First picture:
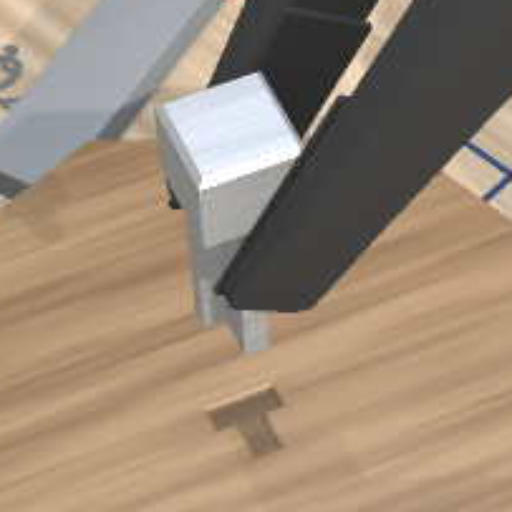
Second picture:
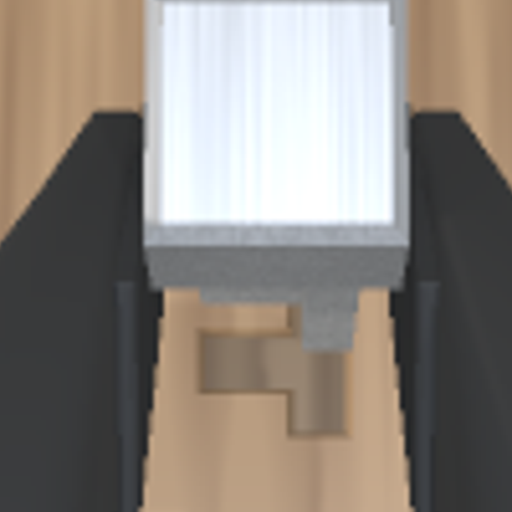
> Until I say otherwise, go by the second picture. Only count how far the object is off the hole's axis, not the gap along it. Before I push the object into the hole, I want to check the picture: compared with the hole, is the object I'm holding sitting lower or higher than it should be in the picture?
higher

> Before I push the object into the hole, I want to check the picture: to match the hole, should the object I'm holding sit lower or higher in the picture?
lower
